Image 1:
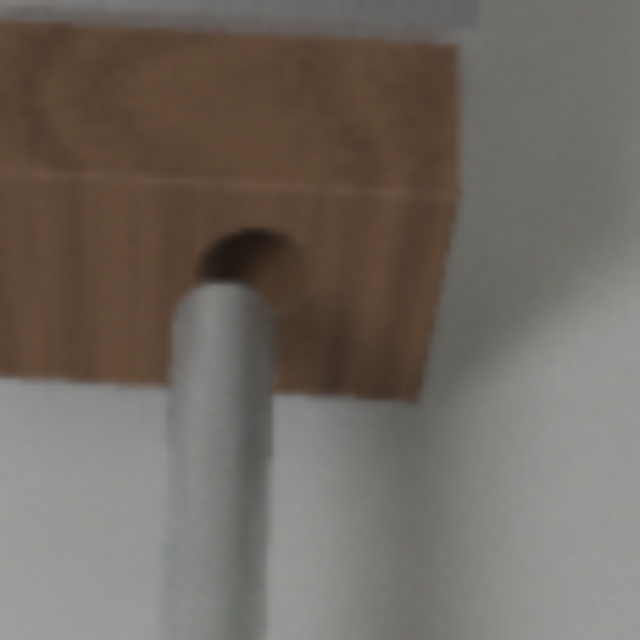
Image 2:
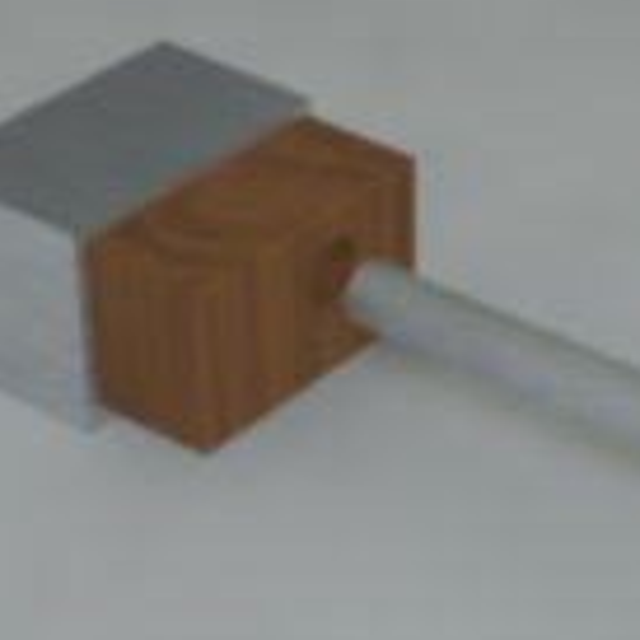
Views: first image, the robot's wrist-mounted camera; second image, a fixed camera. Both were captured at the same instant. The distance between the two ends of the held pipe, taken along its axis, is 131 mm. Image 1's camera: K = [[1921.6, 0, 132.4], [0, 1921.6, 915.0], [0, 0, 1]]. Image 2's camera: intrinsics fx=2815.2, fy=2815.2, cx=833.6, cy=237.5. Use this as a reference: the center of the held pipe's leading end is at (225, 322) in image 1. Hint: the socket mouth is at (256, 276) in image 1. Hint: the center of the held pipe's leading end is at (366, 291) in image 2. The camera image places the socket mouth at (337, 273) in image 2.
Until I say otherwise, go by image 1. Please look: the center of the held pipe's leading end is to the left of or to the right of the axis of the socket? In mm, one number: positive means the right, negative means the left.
-3.5
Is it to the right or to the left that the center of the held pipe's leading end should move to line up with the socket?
right
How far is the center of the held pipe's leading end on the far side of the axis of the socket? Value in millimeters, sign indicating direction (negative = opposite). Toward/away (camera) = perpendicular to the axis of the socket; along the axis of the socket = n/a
-1.9
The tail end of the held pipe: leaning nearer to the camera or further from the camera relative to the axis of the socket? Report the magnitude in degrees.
0 degrees
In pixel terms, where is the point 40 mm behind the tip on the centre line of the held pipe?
(211, 587)
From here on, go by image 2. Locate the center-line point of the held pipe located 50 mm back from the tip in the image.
(592, 387)
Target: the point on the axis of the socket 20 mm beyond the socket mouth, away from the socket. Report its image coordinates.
(423, 310)
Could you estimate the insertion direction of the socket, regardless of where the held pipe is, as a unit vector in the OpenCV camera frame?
[-0.85, -0.32, 0.42]
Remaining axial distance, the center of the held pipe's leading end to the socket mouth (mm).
9.9 mm
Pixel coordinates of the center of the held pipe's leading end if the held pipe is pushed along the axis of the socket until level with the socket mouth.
(324, 273)
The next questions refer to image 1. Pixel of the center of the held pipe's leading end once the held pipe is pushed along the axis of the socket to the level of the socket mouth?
(228, 263)
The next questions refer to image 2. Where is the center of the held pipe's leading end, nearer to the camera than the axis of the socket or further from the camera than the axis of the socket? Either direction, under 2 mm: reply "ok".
nearer
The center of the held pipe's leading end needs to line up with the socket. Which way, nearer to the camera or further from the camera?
further
